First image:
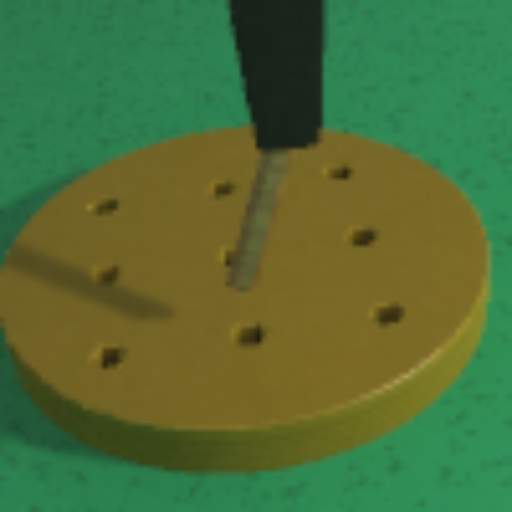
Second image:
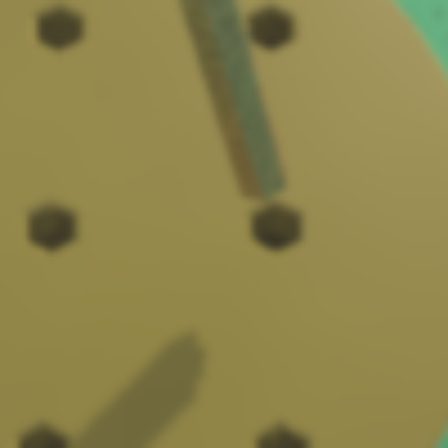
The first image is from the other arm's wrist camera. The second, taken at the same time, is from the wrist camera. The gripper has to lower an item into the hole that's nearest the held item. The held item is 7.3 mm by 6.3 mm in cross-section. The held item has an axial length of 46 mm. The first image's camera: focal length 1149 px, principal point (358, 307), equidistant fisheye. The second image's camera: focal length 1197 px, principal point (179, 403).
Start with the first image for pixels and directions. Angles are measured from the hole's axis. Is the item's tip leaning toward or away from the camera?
It's leaning toward the camera.
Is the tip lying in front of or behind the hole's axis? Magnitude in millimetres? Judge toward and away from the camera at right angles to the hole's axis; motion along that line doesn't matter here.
Behind, 2.5 mm
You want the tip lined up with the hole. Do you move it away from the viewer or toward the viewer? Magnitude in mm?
Toward, 2.5 mm
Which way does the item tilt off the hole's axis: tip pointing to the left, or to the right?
Left
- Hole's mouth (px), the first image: (248, 334)
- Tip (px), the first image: (240, 287)
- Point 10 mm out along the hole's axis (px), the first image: (243, 302)
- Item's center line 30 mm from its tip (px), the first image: (273, 167)
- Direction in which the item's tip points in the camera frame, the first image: [-0.28, 0.91, 0.30]
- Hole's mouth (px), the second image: (276, 227)
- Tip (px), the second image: (264, 186)
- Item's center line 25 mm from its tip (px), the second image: (218, 28)
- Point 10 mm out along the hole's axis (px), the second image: (281, 194)
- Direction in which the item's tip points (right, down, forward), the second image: [0.28, 0.63, 0.72]
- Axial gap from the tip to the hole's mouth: 12.7 mm
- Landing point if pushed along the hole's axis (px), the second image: (259, 228)
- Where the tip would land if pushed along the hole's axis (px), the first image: (245, 328)
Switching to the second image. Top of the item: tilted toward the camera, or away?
Away
